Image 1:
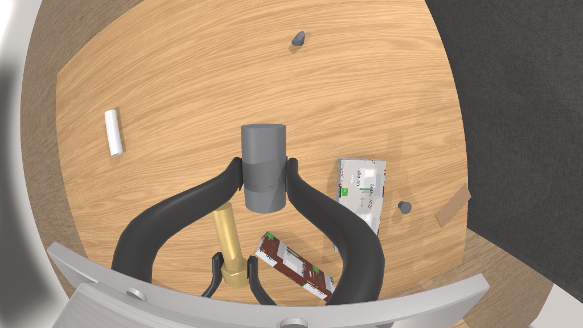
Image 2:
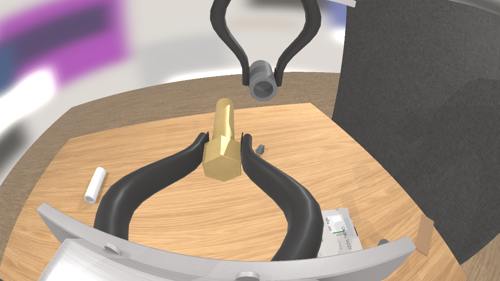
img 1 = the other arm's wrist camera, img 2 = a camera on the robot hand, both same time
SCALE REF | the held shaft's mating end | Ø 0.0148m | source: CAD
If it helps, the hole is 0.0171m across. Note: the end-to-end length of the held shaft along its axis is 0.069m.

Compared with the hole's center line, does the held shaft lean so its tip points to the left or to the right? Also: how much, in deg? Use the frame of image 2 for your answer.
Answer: Left, 4.3 deg

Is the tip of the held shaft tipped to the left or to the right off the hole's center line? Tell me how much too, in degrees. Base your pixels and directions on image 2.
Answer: Left, 4.3 deg

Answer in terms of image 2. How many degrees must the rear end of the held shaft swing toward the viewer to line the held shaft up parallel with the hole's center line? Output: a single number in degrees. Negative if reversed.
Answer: -1.4

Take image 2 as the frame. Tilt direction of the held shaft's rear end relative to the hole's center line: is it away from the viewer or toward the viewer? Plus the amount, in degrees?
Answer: Toward, 1.4 deg

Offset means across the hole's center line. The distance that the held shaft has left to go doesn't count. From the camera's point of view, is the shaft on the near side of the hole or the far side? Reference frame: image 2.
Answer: The far side.

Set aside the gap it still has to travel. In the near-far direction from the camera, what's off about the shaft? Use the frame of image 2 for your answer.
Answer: It's too far from the camera.
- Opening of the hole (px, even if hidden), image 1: (265, 203)
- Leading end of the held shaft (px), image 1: (220, 205)
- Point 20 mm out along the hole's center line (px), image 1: (267, 231)
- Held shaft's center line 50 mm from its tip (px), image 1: (234, 262)
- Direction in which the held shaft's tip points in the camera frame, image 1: [-0.07, -0.96, -0.26]
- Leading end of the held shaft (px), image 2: (225, 105)
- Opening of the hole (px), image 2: (263, 89)
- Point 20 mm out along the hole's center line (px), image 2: (265, 102)
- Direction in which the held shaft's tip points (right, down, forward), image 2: [-0.08, -0.68, 0.73]
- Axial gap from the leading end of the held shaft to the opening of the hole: 8.7 mm
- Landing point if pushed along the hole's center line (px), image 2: (226, 100)
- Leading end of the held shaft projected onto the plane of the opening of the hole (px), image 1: (219, 194)

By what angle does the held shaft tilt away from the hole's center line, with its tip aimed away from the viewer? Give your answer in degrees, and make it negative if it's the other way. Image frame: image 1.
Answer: +2.4

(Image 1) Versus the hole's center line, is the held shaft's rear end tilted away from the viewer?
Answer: No
